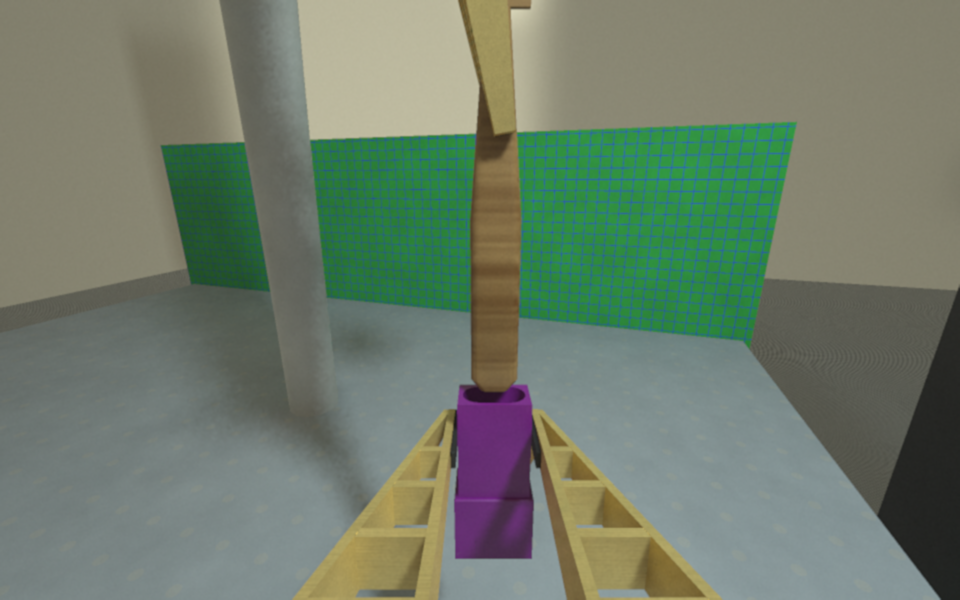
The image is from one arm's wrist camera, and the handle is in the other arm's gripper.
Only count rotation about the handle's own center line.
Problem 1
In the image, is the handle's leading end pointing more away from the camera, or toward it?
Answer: away
